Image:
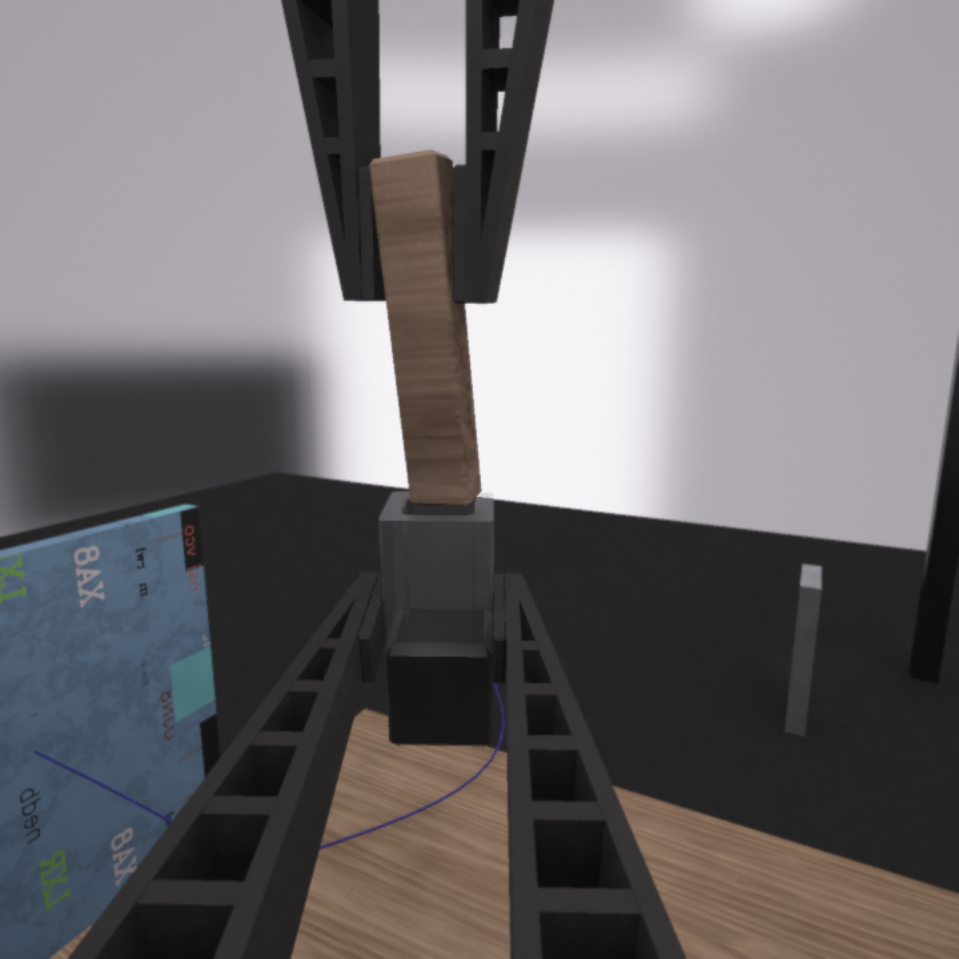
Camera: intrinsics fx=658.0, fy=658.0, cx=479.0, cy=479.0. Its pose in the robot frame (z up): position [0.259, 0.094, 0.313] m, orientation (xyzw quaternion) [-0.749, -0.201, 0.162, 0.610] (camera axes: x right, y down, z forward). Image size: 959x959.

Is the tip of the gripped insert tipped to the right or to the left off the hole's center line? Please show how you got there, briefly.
Tip at [446, 499]
50 mm back along its center line: [418, 234]
If it were straight, that would be at [442, 233]
The difference has a component of 23.6 px to the left
At about 5.62 px/mm, that's 23.6 / 5.62 = 4.2 mm
Its back end leans asin(4.2 / 50) = 5° that way, so its tip points to the right
So: right
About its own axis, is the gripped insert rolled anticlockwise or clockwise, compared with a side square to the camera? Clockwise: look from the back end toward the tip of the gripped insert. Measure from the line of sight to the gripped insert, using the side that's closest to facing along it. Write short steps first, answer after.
Across its tip, its midline runs from [421, 499] to [472, 500]
Square to the camera, that would run from [419, 502] to [473, 497]
So it's rolled about 24° clockwise
So: clockwise
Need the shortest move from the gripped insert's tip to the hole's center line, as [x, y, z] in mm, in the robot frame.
[-0.5, -2.0, -0.1]
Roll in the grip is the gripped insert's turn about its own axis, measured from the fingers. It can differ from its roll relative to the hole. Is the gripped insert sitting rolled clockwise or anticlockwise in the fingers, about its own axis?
clockwise
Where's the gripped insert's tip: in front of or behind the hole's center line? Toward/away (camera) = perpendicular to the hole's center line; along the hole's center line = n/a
behind
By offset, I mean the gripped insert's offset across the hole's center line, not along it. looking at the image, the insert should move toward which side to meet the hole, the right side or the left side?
the left side
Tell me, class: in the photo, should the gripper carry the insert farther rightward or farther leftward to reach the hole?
It should carry it farther leftward.
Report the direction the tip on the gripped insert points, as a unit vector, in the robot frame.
[0.03, 0.12, -0.99]
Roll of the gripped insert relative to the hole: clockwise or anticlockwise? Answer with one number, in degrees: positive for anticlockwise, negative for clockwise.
-18
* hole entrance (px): [439, 505]
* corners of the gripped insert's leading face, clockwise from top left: [414, 505], [429, 493], [478, 494], [465, 507]
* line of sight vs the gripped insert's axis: 72°
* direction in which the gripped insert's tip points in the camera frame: [0.09, 0.95, 0.28]
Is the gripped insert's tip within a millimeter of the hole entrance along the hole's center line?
yes
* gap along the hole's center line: 0.7 mm
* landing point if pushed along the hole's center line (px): [446, 503]
